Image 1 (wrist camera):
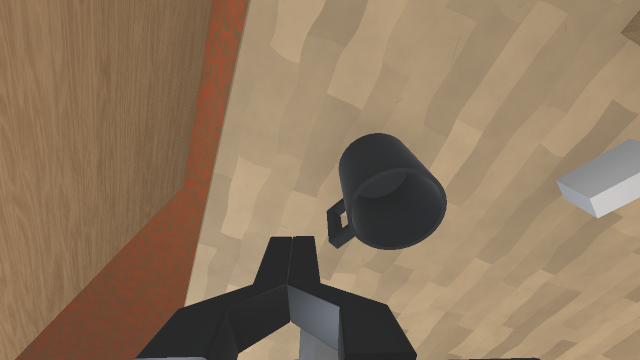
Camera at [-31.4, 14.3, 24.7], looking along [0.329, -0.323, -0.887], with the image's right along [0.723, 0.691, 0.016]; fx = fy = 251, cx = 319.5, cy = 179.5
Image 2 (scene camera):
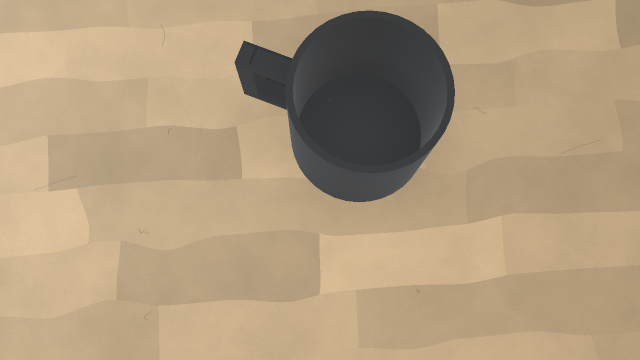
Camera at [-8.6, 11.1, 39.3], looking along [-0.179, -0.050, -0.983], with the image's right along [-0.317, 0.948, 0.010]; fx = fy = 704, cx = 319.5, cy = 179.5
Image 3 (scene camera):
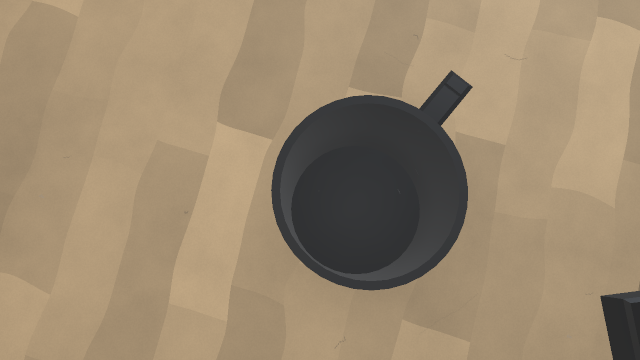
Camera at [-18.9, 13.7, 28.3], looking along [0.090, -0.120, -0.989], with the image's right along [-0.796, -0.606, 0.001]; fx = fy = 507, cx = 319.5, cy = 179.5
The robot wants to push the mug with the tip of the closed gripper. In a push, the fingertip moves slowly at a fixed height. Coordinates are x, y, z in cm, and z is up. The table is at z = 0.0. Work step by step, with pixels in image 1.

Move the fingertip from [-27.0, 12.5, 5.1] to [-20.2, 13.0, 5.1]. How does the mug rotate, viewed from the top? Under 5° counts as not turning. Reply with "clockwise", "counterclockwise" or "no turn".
Center of mass: [377, 187]
Path: [340, 113] to [399, 163]
Looking along the push, its line passes 3.2 cm left of the center of mass.
Pushing on the left turns it clockwise.
Answer: clockwise
